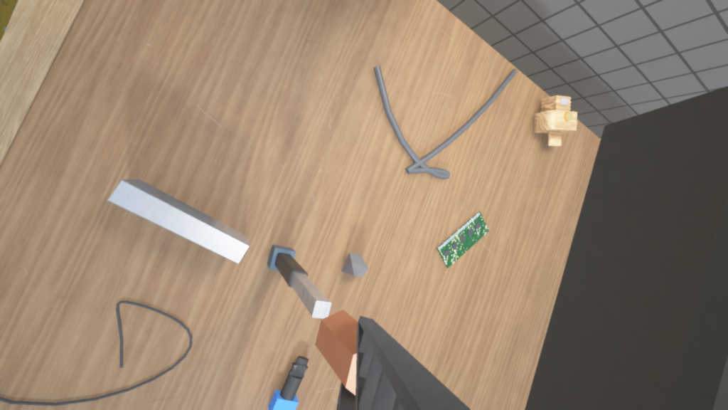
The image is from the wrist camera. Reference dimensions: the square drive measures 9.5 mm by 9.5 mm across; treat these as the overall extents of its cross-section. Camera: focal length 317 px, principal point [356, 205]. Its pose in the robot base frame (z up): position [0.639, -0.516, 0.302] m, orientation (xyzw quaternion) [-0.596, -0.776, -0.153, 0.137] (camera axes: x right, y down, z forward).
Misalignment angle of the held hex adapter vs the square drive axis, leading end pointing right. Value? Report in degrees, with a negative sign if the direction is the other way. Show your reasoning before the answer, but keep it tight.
Leading end at [337, 333]
20 mm back along its center line: [355, 352]
If it were straight, that would be at [353, 355]
The difference has a component of 1.6 px right
At about 2.29 px/mm, that's 1.6 / 2.29 = 0.7 mm
Its rear end leans asin(0.7 / 20) = 2° that way, so its leading end points left
So: -2

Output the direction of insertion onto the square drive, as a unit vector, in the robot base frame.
[0.00, 0.00, -1.00]

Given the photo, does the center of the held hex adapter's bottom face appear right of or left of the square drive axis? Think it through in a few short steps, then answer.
Leading end at [337, 333], square drive at [321, 309]
Gap along the axis ≈ 30.0 mm
Pushed straight on, it lands at [319, 309]
Its miss has a component of 2.9 px left
Scale that way ≈ 1.75 px/mm
Offset = 2.9 / 1.75 = 1.7 mm
So: left

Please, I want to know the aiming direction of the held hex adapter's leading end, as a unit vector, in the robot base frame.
[0.05, -0.02, -1.00]

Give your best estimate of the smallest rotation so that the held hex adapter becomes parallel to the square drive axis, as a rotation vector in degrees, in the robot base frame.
[1, 3, 0]

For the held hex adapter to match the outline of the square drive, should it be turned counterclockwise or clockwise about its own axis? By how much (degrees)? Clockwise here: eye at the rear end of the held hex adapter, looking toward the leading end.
0°

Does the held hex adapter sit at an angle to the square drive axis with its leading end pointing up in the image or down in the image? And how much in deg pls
2° down

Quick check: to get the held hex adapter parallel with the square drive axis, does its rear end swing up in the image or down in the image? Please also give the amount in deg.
2° down

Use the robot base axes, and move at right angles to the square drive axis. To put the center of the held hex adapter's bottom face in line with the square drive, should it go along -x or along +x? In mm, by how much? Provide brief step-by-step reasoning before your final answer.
Move right ≈ 1.6 mm, along [-0.27, 0.96, 0.00]
Move down in the image ≈ 0.4 mm, along [0.96, 0.27, 0.00]
x: 1.6 × -0.27 + 0.4 × 0.96 = 0.0 mm
So: 0.0 mm

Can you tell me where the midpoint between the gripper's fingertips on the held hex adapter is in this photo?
[356, 352]

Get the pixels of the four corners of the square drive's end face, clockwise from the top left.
[316, 300], [331, 302], [327, 319], [311, 317]

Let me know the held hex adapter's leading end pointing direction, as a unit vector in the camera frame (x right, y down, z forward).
[-0.43, -0.03, 0.90]

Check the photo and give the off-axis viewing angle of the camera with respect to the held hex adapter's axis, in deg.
32

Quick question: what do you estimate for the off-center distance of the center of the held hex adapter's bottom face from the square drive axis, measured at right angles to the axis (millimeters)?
1.7
